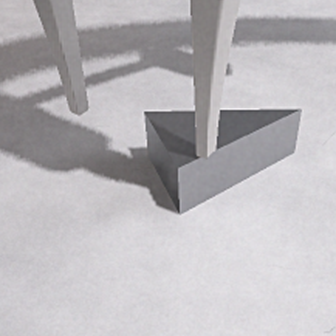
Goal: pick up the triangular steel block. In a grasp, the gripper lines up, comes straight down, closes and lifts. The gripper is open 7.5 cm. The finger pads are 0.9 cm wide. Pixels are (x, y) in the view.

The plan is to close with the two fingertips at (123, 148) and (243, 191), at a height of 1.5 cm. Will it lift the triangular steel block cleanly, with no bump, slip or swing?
No.
